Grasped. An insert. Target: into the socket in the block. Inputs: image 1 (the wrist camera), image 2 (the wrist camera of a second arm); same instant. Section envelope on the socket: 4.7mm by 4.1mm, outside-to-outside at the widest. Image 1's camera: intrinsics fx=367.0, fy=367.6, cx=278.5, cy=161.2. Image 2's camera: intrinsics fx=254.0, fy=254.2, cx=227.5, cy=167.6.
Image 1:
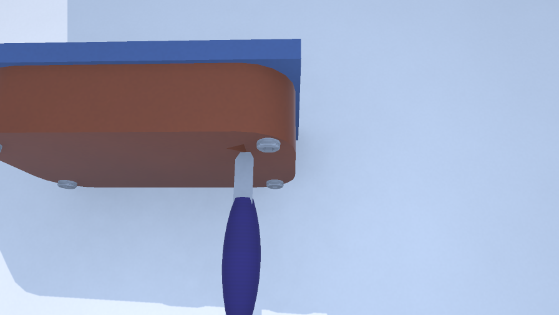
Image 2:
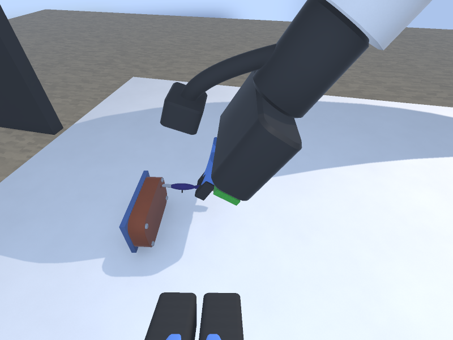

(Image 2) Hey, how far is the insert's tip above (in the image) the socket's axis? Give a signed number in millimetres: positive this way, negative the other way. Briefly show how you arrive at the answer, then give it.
Leading end at (162, 185), socket at (160, 186)
Gap along the axis ≈ 0.8 mm
Pushed straight in, it lands at (161, 185)
Its miss has a component of 0.6 px toward the top of the picture
Scale that way ≈ 0.96 px/mm
Offset = 0.6 / 0.96 = 0.6 mm
Final answer: 0.6

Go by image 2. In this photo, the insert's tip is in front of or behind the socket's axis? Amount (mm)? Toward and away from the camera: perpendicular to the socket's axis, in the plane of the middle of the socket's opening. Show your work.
Image 2: leading end at (162, 185), socket at (160, 186)
Image 1: leading end at (245, 153), socket at (238, 148)
Let g be the gap along the axis, d the offset away from image 2's camera, and s the offset downward in image 2
s ≈ -0.6 mm
In image 2 it looks 1.2 mm out along the axis: 0.96 g + 0.29 d = 1.2
In image 1 it looks 1.5 mm across the axis (right is positive): 0.79 d - 0.61 s = 1.5
Solving: g = 0.8 mm, d = 1.4 mm
Final answer: behind, 1.4 mm

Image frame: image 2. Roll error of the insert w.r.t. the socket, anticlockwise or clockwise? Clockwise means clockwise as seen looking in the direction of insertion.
clockwise
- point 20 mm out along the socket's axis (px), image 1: (234, 245)
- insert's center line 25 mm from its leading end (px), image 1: (240, 277)
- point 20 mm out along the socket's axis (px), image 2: (179, 187)
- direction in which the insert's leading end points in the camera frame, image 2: [-1.00, -0.03, 0.04]
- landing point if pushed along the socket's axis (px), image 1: (246, 149)
